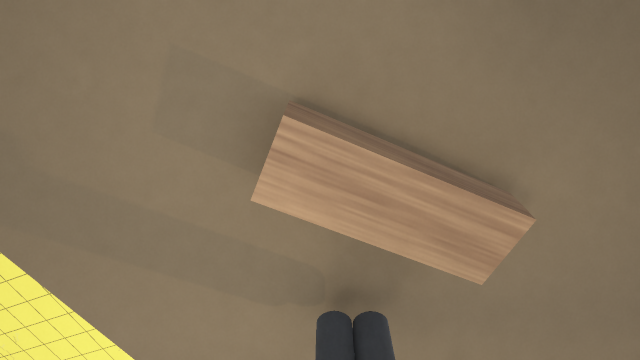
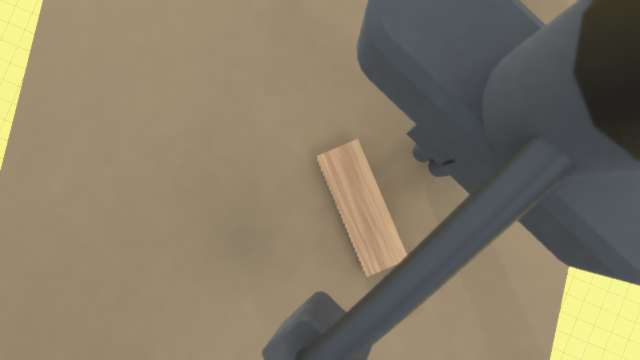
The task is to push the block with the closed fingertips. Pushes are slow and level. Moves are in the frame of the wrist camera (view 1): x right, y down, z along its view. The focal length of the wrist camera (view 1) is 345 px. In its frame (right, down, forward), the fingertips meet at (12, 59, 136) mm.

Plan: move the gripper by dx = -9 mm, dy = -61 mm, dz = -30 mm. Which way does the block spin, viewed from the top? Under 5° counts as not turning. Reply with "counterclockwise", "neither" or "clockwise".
clockwise
